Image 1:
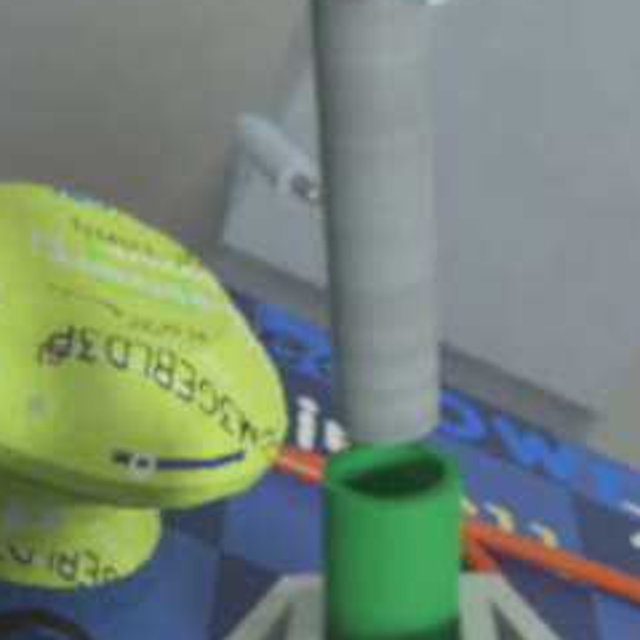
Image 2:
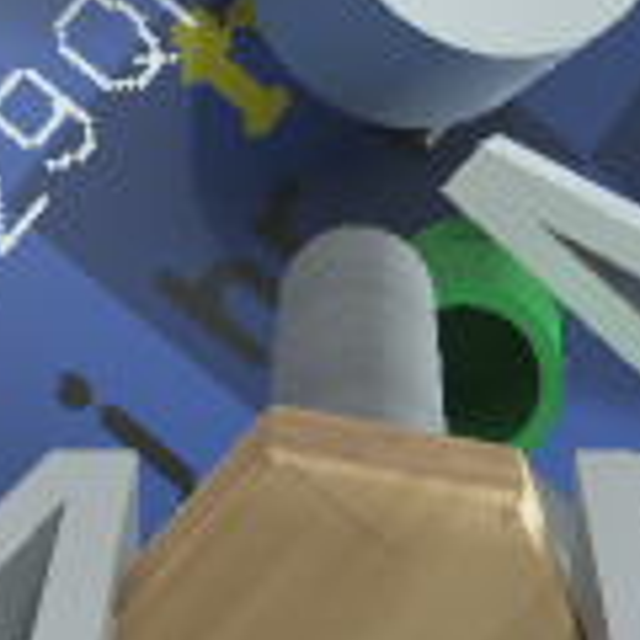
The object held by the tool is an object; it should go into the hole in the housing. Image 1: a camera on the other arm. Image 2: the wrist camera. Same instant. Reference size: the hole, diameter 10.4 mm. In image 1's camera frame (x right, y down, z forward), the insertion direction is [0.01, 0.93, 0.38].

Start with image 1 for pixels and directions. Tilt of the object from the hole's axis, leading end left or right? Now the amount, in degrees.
Right, 2°

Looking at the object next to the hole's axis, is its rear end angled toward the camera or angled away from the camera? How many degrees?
Toward, 5°

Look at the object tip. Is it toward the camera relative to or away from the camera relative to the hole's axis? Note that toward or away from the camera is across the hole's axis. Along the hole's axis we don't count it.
Away
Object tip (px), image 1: (386, 416)
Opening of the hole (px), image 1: (390, 471)
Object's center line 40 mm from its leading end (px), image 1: (369, 26)
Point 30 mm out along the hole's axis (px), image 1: (388, 165)
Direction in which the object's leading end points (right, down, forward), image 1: [0.04, 0.88, 0.47]
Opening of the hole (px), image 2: (463, 381)
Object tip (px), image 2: (356, 300)
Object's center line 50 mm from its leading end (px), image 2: (355, 562)
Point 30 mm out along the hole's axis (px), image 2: (452, 490)
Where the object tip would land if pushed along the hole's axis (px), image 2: (357, 297)
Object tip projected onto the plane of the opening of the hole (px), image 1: (386, 427)

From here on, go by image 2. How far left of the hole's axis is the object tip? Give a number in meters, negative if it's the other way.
0.0070

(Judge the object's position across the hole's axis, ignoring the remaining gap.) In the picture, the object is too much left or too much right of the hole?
Too much left

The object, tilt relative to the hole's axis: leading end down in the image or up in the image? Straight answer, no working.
Up

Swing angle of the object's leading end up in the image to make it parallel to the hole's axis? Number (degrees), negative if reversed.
-5
